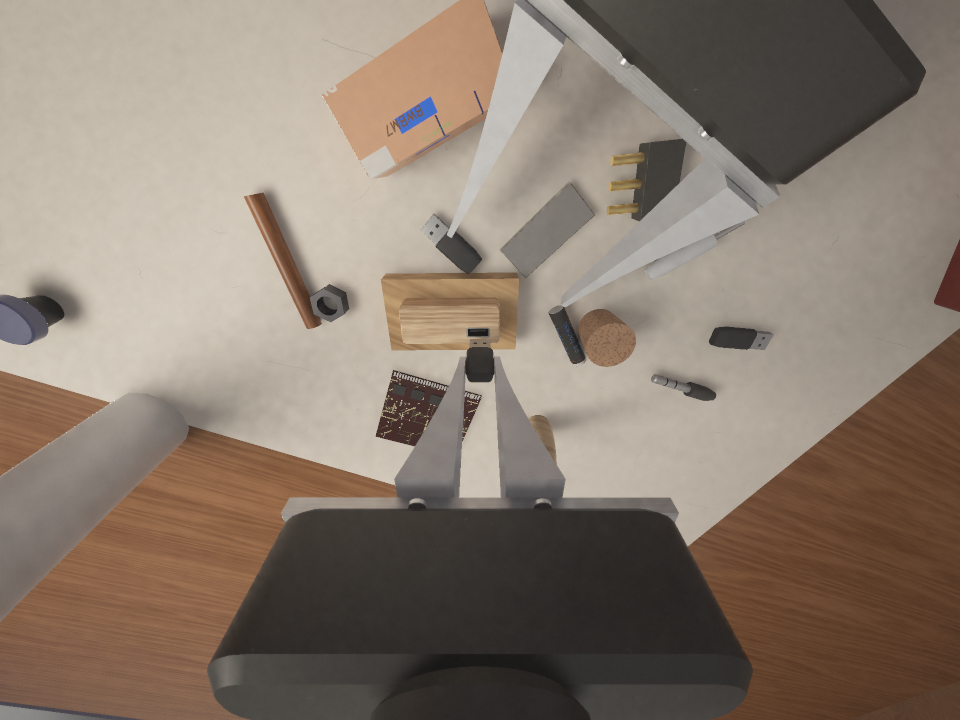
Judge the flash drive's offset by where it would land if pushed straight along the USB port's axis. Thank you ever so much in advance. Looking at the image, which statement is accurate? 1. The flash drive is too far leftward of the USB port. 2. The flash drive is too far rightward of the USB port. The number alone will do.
2
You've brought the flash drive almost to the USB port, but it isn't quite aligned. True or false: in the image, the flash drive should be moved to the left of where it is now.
True
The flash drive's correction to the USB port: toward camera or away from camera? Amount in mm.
Toward camera, 3.4 mm.
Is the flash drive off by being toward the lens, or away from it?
Away from the lens, 3.4 mm.
